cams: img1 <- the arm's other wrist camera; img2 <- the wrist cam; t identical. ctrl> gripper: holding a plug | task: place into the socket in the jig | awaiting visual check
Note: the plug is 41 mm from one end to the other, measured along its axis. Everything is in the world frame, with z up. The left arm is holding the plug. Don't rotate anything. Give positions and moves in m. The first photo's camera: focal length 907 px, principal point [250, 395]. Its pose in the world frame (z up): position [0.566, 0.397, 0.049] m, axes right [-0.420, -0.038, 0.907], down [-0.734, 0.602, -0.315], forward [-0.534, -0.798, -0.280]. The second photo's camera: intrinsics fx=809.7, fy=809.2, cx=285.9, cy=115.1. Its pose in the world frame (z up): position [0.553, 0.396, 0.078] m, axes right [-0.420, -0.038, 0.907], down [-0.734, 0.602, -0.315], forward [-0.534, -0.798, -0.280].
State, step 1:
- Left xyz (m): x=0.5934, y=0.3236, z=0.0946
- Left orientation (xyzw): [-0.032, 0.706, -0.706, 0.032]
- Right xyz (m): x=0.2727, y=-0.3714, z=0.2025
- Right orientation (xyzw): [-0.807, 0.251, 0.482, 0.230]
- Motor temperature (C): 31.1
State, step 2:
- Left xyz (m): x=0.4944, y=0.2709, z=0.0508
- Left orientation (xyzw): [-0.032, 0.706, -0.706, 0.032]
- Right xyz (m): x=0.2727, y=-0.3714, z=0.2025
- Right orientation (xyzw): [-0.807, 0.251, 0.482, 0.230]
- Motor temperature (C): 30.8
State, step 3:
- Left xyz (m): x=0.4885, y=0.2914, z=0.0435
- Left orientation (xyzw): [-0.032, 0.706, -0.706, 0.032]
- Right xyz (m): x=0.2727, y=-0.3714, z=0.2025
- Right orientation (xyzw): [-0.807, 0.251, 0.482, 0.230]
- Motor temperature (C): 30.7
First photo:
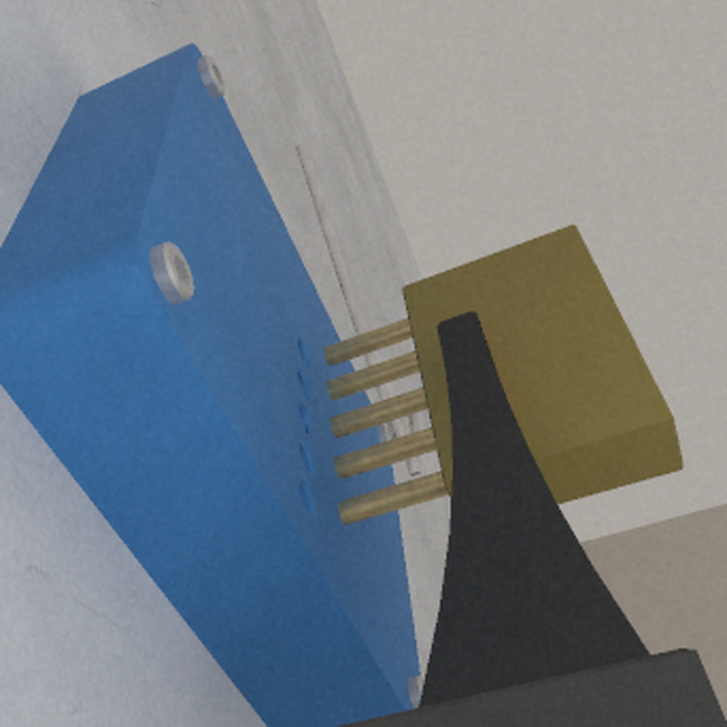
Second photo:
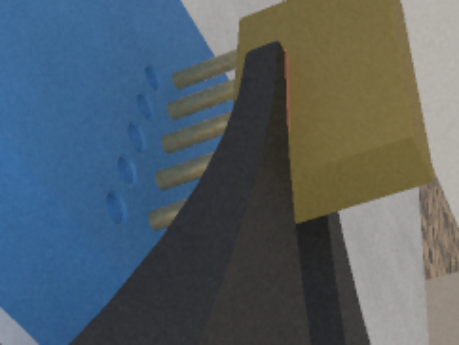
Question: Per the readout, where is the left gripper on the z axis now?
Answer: 0.0435
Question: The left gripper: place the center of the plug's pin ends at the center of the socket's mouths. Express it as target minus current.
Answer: x=0.0041, y=0.0014, z=-0.0027
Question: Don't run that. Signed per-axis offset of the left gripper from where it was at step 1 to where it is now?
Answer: x=-0.1049, y=-0.0322, z=-0.0511
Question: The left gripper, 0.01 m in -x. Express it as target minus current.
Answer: x=-0.0100, y=0.0000, z=0.0000
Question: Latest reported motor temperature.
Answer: 30.7 C
